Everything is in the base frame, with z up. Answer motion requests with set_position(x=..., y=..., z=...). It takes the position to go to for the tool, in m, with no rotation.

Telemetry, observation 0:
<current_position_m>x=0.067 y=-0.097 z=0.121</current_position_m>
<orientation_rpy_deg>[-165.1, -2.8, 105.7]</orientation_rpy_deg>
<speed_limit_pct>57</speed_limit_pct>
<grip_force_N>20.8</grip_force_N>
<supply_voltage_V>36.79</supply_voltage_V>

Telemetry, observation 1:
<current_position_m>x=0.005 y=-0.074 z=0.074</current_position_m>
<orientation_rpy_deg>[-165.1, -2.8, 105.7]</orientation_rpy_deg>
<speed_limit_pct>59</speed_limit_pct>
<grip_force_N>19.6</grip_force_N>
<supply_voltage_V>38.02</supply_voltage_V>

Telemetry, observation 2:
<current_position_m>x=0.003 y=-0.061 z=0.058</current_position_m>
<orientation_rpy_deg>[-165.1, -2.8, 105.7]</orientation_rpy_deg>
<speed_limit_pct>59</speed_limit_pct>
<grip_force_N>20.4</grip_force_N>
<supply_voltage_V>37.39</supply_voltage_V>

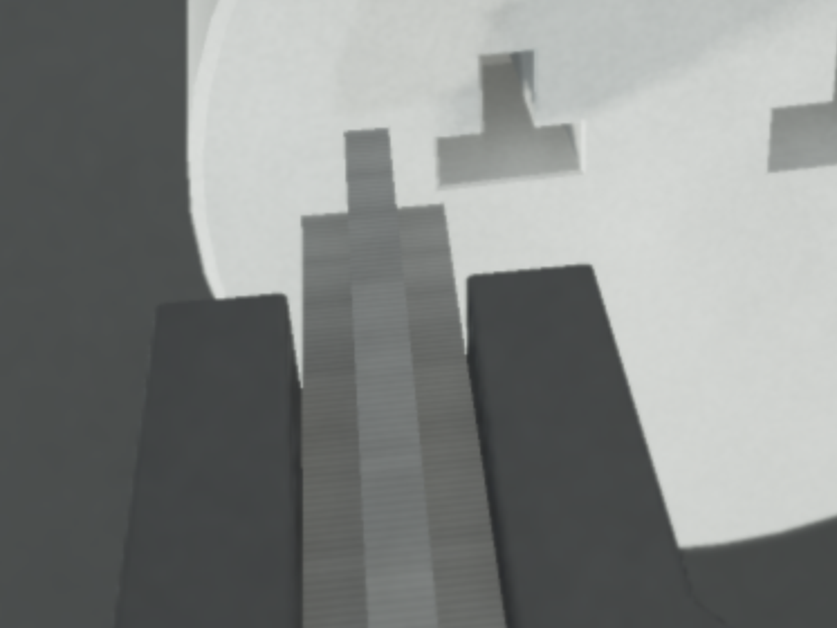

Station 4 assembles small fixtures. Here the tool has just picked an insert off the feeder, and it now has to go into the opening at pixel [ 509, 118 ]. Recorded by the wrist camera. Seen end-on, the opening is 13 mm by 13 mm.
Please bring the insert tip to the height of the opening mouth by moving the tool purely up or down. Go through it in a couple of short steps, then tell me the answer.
Now at x=0.003 y=-0.061 z=0.058
Move by x=0.000 y=0.000 z=-0.008
x: 0.003 + 0.000 = 0.003
y: -0.061 + 0.000 = -0.061
z: 0.058 - 0.008 = 0.050
=> set_position(x=0.003, y=-0.061, z=0.050)
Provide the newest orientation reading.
[-165.1, -2.8, 105.7]
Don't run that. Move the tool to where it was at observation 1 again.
set_position(x=0.005, y=-0.074, z=0.074)
